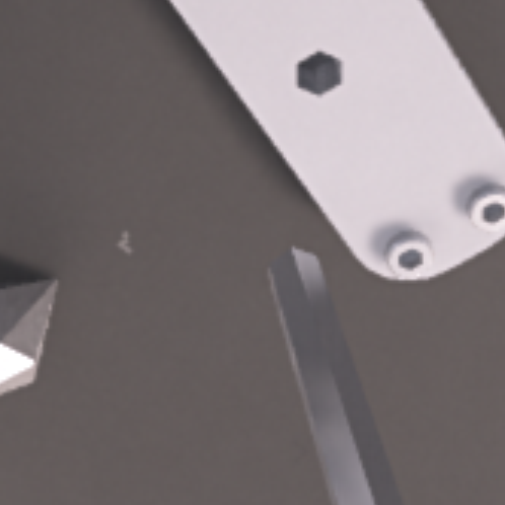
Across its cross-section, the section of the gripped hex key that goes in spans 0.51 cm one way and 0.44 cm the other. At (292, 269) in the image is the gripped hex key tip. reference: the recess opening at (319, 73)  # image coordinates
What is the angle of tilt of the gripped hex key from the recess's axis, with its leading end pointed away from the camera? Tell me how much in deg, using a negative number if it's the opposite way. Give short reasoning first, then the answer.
If it were straight, the gripped hex key would be seen about 37° from end-on
It's seen about 34° from end-on
Its back end leans 37 - 34 = 3° nearer to the camera, so its leading end points further from the camera
Final answer: 3
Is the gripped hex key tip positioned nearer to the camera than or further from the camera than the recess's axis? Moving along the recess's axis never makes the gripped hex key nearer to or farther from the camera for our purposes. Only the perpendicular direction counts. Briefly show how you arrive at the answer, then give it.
Leading end at (292, 269), recess at (319, 73)
Gap along the axis ≈ 29.2 mm
Pushed straight in, it lands at (261, 110)
Its miss has a component of 21.6 px further from the camera
Scale that way ≈ 7.83 px/mm
Offset = 21.6 / 7.83 = 2.8 mm
Final answer: further
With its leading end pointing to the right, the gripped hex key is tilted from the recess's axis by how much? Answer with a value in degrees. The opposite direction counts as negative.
-4
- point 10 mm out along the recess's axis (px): (332, 119)
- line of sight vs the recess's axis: 30°
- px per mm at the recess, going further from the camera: 7.9
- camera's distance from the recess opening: 14.7 cm
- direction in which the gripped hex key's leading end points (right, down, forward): [-0.21, -0.37, 0.91]
